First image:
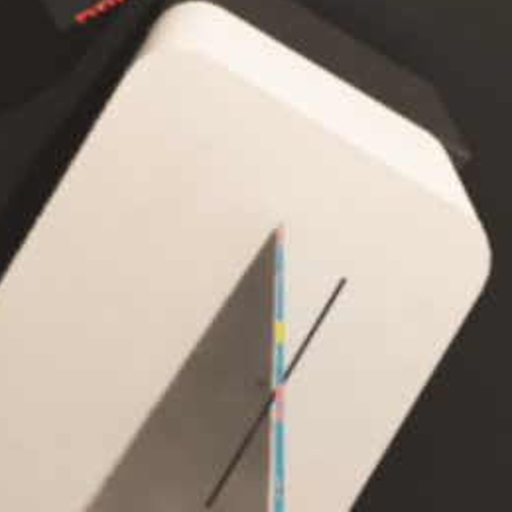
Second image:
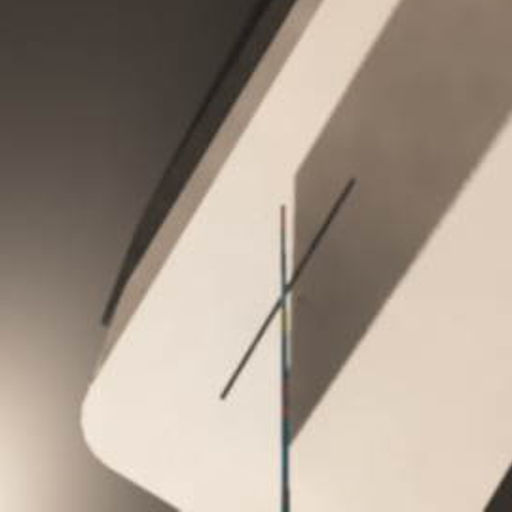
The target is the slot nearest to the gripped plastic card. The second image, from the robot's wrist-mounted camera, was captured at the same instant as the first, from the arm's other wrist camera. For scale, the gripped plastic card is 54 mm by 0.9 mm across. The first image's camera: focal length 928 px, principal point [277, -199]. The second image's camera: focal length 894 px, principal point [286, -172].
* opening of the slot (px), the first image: [275, 392]
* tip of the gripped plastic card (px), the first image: [280, 359]
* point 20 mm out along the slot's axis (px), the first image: [275, 463]
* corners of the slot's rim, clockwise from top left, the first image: [339, 281], [344, 284], [212, 504], [207, 501]
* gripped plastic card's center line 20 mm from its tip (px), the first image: [280, 422]
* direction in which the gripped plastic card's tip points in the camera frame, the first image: [0.01, 0.04, 1.00]
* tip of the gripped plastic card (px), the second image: [282, 331]
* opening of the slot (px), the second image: [287, 288]
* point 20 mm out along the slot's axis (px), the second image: [287, 343]
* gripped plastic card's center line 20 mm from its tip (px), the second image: [283, 396]
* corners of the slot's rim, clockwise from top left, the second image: [349, 181], [354, 184], [226, 396], [221, 393]
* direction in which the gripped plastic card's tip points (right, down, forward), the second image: [-0.01, -0.04, 1.00]
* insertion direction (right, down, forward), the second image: [0.00, 0.00, 1.00]
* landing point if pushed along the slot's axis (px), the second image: [282, 326]
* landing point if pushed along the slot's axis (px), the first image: [280, 353]
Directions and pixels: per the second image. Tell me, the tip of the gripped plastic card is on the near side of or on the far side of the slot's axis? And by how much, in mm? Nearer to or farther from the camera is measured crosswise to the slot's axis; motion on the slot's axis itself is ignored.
7.9 mm to the far side
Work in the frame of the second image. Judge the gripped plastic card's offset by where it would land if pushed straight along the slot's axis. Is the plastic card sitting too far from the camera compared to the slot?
Yes
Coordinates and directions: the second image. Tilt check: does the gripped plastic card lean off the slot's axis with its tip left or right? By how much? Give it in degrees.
0 deg
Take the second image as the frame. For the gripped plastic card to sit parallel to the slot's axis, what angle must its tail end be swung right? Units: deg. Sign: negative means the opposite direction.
0
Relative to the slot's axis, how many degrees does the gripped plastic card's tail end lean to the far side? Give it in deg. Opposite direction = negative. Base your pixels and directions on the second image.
2
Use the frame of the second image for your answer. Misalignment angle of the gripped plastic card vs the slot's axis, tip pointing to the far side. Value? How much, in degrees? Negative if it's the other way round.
-2
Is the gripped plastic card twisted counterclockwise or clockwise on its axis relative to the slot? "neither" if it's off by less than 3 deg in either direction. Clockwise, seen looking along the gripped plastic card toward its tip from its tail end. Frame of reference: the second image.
counterclockwise
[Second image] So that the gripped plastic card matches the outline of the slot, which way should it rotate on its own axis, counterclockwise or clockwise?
clockwise
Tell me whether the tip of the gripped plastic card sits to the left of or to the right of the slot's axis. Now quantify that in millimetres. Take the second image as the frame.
1.0 mm left
